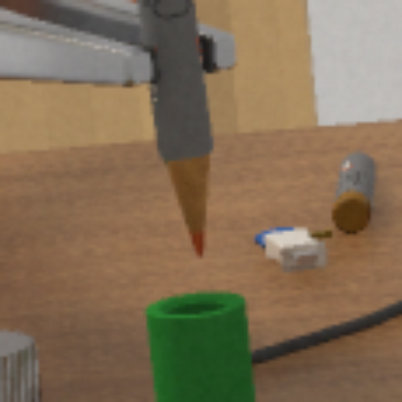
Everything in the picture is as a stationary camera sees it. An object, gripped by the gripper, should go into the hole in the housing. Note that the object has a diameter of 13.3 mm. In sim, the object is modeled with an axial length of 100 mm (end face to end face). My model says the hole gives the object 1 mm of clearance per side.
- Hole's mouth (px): [195, 305]
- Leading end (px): [200, 256]
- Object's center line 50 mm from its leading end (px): [172, 50]
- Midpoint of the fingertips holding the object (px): [183, 60]
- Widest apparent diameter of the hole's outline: 61 px
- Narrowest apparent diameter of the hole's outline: 15 px
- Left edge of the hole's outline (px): [164, 308]
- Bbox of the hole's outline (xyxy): [165, 296, 225, 313]
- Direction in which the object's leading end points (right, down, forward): [0.13, 0.91, 0.40]
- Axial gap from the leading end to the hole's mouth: 14.5 mm
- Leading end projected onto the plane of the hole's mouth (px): [206, 314]

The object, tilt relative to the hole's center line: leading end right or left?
Right

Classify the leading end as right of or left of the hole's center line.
Right

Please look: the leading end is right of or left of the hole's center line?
Right

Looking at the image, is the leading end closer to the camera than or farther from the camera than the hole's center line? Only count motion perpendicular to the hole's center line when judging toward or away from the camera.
Closer

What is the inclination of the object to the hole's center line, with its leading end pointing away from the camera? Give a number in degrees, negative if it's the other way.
2
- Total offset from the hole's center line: 10.9 mm
